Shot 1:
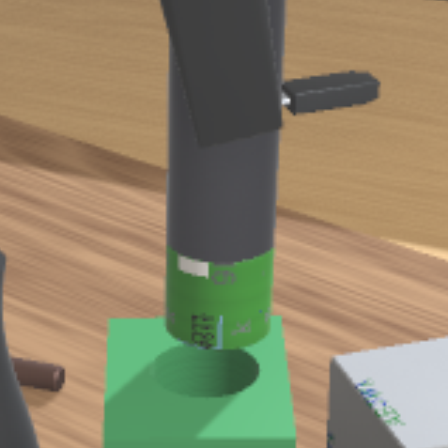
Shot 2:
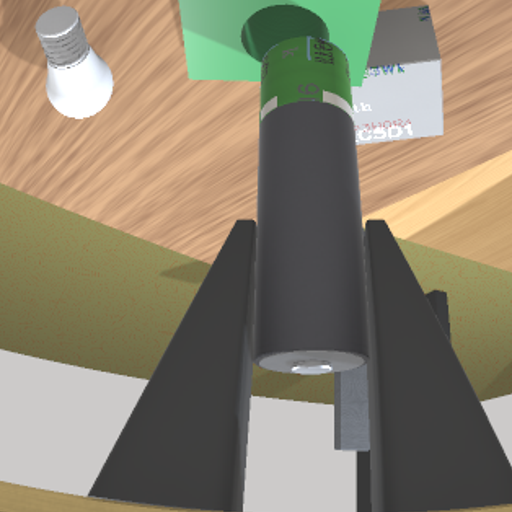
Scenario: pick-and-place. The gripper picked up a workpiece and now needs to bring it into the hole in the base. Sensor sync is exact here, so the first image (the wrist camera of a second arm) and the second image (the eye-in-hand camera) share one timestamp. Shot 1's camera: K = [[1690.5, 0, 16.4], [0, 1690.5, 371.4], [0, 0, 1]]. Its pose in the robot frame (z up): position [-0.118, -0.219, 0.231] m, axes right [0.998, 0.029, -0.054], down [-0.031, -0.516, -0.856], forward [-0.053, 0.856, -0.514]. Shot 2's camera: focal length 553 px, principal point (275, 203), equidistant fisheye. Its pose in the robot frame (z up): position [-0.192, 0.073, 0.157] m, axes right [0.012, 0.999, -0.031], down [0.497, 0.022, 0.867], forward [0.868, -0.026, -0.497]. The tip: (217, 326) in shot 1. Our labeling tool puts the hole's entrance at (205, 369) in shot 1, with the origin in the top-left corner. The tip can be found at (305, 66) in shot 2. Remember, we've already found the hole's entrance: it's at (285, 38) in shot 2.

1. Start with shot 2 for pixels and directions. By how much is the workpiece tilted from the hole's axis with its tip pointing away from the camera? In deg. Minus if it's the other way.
-1

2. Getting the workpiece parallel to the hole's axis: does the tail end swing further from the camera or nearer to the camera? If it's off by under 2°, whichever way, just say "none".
none

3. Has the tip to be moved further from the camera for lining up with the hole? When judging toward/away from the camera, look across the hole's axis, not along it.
no

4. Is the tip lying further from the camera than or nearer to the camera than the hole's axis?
further

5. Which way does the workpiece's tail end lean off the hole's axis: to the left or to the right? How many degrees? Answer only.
right, 1°

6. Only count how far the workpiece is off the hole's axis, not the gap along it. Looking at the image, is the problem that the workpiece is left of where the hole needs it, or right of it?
It's right of it.
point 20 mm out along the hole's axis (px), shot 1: (205, 280)
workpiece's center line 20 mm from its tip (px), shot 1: (220, 235)
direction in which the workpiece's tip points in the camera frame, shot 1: [0.03, 0.87, 0.50]
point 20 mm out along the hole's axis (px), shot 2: (283, 99)
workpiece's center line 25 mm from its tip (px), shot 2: (307, 152)
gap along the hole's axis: 7.0 mm
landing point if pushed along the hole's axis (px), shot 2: (304, 46)
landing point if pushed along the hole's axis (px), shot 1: (217, 356)

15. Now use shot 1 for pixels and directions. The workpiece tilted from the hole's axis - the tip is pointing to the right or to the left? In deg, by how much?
left, 1°
